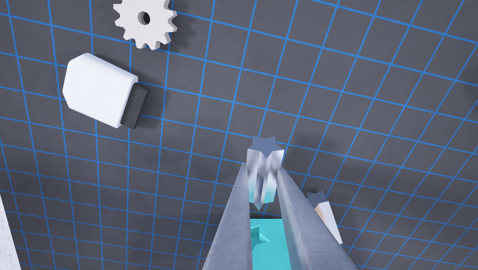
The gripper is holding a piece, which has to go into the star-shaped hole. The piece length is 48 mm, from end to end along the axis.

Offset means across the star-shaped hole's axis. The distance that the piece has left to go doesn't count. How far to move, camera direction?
1.7 mm toward the camera.
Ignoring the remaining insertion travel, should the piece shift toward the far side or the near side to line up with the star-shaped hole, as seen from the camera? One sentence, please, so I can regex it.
It should shift toward the near side.
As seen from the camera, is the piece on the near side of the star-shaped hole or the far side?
far
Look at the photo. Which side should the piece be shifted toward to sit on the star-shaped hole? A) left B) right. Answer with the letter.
A
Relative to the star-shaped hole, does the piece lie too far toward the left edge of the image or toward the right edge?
It lies too far toward the right edge.
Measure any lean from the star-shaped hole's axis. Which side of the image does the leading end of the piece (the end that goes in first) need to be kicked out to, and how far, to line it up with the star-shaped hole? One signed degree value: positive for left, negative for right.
-3°
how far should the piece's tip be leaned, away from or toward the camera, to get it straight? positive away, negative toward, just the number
-13°
